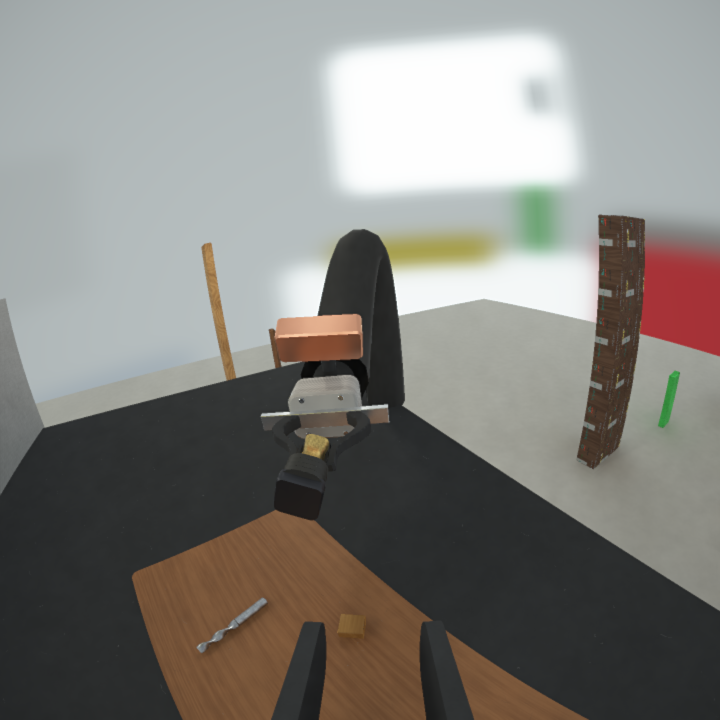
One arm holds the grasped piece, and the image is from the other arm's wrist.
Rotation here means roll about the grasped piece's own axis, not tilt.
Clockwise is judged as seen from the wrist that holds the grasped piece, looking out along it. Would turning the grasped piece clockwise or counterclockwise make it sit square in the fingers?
Clockwise
